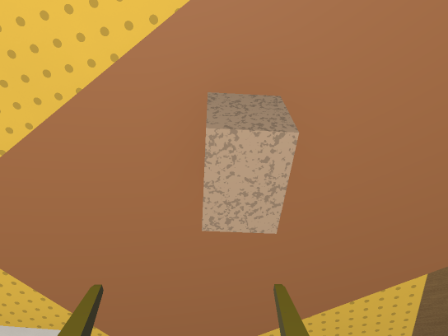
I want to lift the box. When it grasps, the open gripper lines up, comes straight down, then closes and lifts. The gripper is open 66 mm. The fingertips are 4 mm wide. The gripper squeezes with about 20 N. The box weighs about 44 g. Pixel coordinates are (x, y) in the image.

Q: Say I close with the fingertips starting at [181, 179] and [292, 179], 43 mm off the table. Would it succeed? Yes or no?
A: Yes
